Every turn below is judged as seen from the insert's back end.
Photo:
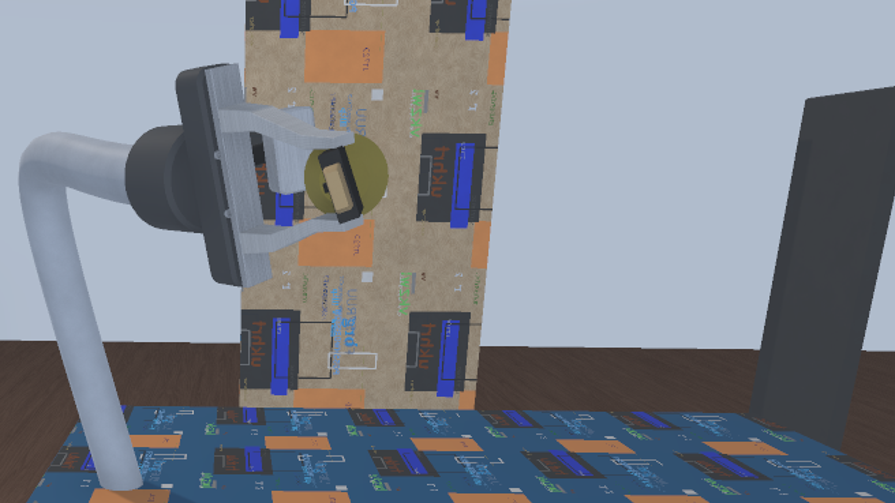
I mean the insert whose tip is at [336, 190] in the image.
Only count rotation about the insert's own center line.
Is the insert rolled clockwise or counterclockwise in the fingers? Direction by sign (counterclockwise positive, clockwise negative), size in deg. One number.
-11.3
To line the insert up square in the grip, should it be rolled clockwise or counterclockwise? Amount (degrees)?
counterclockwise, 11.3°
